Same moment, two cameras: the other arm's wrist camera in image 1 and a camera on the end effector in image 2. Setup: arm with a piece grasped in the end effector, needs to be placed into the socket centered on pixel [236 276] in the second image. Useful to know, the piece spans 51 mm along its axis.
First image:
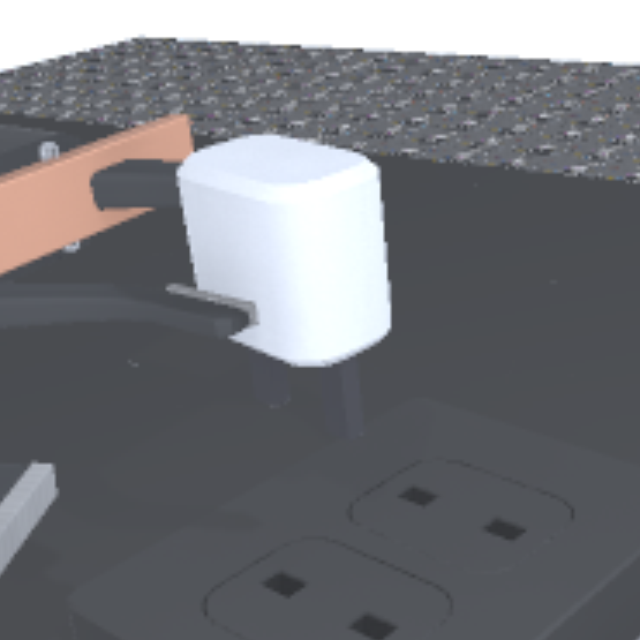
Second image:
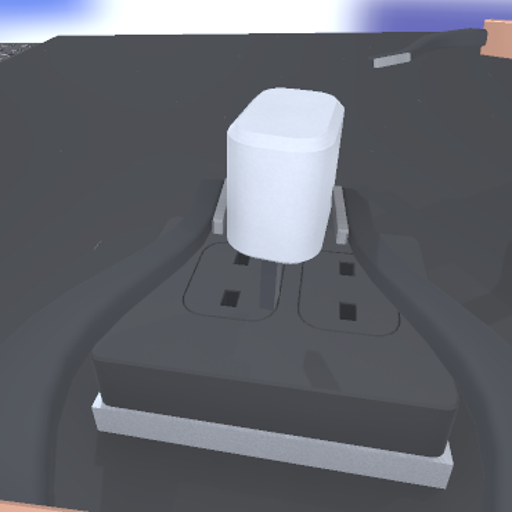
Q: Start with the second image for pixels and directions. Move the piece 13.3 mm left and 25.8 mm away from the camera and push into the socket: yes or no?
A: No. Tilt the piece's top 3 degrees left, pivoting on its lower end. Roll it 6 degrees counterclockwise, as seen from its top. Then make that move, and slide it straight in.
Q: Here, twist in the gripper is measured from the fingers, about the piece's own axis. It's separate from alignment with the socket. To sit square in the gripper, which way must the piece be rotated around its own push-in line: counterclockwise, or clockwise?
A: It must be rotated counterclockwise, by 10 degrees.
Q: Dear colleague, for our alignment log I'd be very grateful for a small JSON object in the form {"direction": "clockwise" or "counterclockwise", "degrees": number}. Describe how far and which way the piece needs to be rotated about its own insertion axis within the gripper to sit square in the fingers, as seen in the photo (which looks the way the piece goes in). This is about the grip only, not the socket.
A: {"direction": "counterclockwise", "degrees": 10}
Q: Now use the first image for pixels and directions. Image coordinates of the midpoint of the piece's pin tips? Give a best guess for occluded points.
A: [308, 417]
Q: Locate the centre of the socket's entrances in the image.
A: [459, 511]
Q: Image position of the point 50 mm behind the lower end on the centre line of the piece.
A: [274, 163]
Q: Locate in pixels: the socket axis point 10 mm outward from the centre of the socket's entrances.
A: [458, 468]
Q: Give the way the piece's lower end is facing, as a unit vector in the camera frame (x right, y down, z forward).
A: [0.09, 0.84, 0.53]
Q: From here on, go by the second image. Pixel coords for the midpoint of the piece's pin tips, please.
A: [278, 276]
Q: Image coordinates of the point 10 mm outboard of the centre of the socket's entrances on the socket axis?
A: [236, 254]
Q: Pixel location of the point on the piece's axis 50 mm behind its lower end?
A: [290, 113]
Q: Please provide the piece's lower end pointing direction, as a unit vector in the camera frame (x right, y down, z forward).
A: [-0.03, 0.88, 0.48]
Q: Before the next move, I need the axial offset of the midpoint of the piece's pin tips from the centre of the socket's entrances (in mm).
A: 21.9 mm
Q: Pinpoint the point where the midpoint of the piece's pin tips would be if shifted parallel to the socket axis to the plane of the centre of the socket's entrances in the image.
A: [277, 331]
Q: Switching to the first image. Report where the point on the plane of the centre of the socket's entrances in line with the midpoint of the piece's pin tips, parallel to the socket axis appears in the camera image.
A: [317, 513]
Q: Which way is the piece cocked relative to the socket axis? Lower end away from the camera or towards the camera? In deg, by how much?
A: Away, 2 degrees
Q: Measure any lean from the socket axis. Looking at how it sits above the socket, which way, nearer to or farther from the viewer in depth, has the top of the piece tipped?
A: Toward the viewer
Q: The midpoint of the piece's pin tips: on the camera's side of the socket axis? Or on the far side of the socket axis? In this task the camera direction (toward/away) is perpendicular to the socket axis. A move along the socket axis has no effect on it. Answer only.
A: Far side
